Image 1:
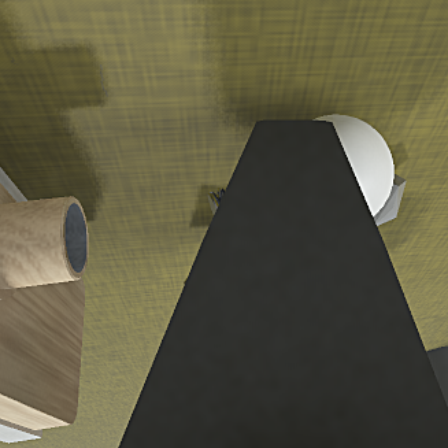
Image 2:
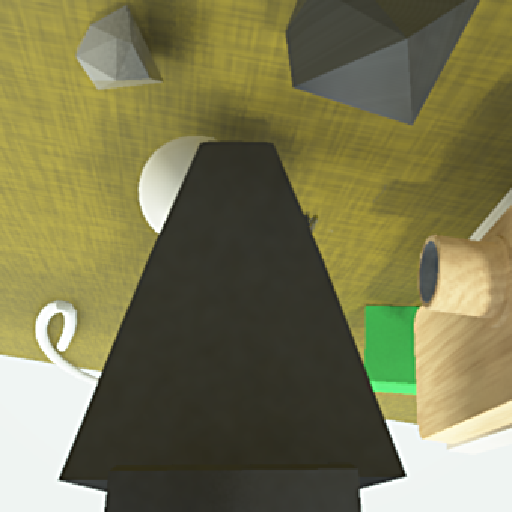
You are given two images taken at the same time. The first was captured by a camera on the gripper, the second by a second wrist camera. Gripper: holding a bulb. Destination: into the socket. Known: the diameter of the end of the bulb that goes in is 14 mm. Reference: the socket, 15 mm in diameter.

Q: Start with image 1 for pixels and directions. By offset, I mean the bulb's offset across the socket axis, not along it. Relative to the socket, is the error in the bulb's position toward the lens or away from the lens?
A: Away from the lens

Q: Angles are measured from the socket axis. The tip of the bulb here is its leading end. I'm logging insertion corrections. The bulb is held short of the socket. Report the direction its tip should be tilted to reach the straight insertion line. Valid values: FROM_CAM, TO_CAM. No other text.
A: FROM_CAM

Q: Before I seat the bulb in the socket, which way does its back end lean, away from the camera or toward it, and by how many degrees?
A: Away from the camera, by 9 degrees.

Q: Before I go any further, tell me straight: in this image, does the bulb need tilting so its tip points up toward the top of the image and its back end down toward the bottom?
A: Yes

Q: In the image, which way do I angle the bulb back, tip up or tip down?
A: Tip up

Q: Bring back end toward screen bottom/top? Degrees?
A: Toward screen bottom, 16°
